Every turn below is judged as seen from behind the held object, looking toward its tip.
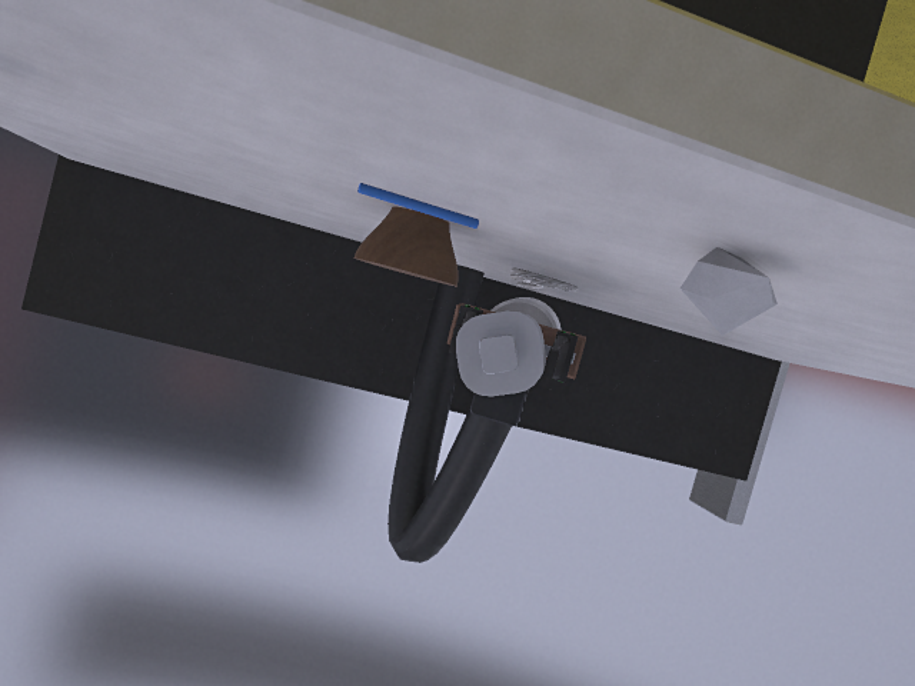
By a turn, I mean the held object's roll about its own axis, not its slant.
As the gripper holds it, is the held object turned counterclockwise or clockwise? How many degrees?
clockwise, 24 deg

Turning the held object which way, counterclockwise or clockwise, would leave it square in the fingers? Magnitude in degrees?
counterclockwise, 24 deg
